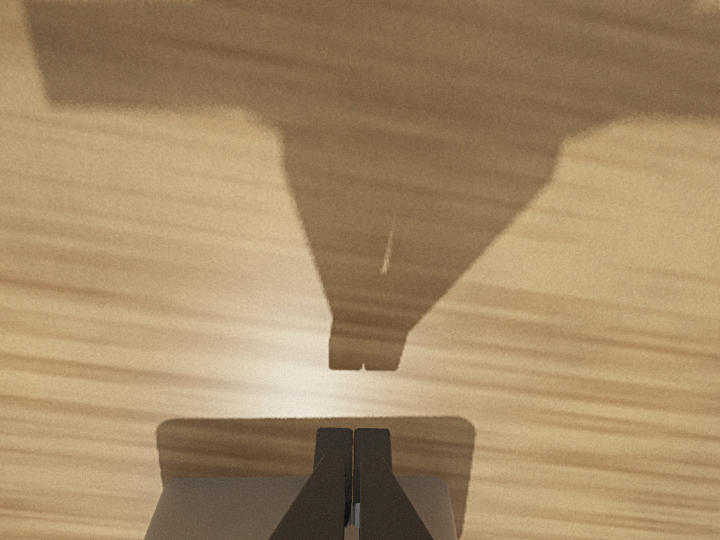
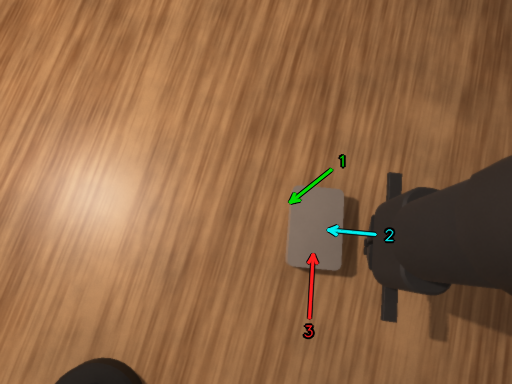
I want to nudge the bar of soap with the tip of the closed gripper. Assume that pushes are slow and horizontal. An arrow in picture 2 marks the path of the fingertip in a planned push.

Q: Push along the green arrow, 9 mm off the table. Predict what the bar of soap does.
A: It slides, and turns counterclockwise by about 30° (seen from above).
